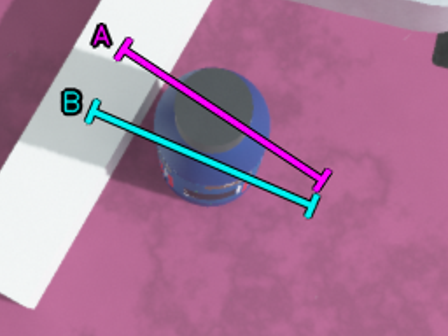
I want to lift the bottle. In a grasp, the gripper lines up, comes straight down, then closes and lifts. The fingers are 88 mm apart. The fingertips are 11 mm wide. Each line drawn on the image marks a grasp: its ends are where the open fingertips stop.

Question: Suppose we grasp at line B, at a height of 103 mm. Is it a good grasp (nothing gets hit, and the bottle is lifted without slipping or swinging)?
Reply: No
